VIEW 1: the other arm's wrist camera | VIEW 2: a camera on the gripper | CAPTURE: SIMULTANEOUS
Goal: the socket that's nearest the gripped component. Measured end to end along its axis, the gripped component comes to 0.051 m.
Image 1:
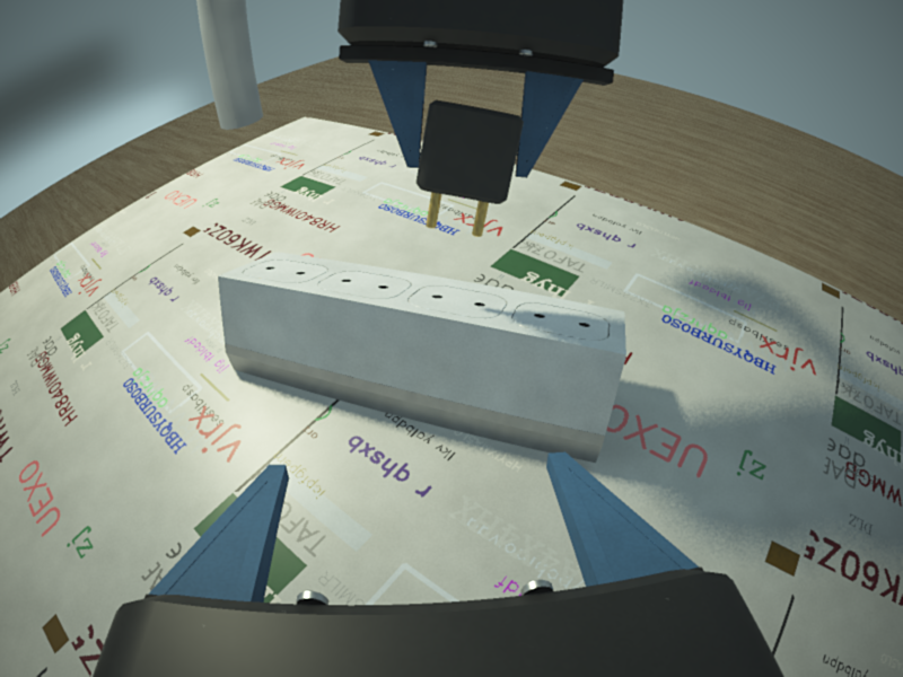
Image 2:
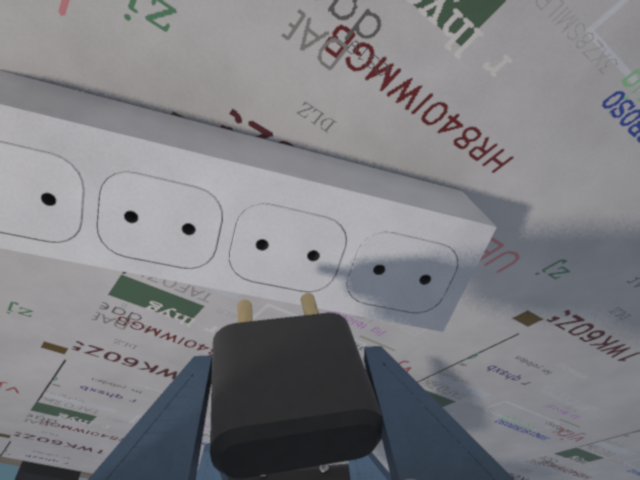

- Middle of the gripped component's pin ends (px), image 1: (453, 231)
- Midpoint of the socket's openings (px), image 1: (458, 300)
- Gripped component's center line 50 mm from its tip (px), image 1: (476, 110)
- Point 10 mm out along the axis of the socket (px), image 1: (460, 278)
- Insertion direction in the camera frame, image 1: [-0.08, 0.90, 0.42]
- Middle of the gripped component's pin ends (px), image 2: (276, 301)
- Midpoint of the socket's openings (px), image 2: (288, 250)
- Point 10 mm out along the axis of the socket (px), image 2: (288, 264)
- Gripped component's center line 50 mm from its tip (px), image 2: (300, 446)
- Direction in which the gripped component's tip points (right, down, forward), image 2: [-0.18, -0.49, 0.85]
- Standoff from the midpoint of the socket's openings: 29.9 mm
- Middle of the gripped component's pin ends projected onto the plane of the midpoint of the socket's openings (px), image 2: (276, 252)
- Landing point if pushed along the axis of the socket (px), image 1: (448, 300)
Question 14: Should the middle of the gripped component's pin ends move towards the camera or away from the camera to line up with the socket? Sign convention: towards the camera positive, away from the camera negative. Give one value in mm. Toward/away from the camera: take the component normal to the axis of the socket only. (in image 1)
-0.8
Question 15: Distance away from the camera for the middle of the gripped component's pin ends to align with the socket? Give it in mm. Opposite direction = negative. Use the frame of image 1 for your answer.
0.8
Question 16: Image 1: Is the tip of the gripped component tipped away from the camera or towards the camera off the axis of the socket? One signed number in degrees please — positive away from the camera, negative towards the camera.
2
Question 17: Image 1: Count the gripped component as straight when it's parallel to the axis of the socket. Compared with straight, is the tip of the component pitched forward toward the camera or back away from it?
The tip is pitched back away from the camera.
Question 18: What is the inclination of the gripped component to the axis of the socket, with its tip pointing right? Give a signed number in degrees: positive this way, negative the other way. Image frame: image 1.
-6
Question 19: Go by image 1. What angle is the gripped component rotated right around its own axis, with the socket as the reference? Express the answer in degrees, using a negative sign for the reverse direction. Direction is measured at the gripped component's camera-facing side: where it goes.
16
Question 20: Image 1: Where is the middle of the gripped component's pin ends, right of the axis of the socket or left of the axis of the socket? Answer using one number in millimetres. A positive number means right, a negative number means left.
-4.3
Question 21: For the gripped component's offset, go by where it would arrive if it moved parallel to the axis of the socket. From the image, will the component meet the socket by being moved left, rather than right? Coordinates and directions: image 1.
No
